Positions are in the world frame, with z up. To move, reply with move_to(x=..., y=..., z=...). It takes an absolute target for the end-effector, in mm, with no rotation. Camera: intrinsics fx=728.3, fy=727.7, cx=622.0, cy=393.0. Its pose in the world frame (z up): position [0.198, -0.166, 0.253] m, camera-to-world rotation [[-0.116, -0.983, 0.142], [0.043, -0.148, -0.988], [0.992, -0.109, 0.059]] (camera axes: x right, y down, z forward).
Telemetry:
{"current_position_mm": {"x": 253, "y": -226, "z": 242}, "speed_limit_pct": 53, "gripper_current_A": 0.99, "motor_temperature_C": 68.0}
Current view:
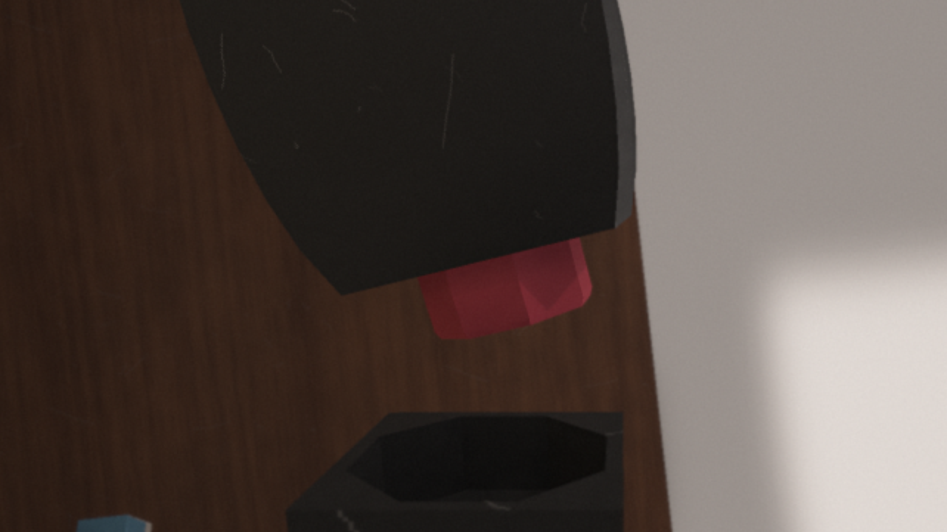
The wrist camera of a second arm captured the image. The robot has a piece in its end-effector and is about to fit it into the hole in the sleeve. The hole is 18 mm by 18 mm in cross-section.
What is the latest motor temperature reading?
68.0 C
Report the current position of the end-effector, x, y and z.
{"x": 253, "y": -226, "z": 242}
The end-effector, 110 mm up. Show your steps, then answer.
Now at {"x": 253, "y": -226, "z": 242}
Move by {"x": 0, "y": 0, "z": 110}
x: 253 + 0 = 253
y: -226 + 0 = -226
z: 242 + 110 = 352
Answer: move_to(x=253, y=-226, z=352)
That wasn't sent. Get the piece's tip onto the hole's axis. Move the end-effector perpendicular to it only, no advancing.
move_to(x=243, y=-204, z=241)
